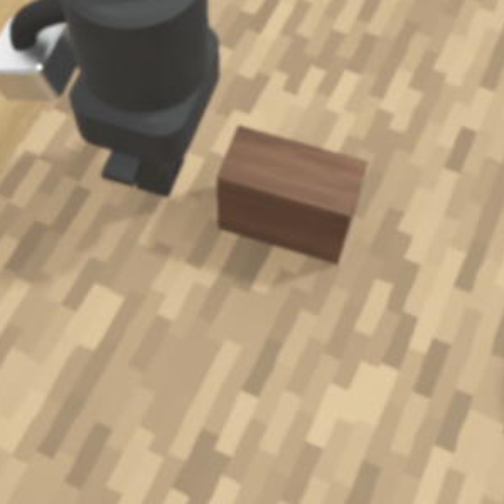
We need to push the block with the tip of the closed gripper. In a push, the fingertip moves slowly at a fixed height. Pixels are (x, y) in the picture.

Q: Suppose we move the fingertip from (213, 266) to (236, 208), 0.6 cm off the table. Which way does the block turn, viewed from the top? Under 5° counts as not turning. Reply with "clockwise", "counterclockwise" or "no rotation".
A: clockwise
